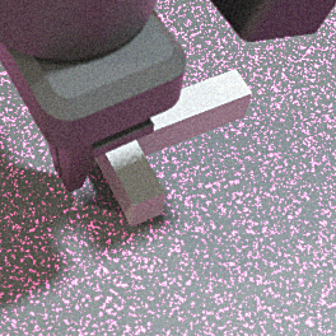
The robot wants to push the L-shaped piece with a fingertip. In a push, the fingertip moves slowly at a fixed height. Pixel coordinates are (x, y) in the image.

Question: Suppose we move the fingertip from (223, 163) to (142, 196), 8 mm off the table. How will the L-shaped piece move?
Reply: It slides, and turns clockwise by about 10° (seen from above).
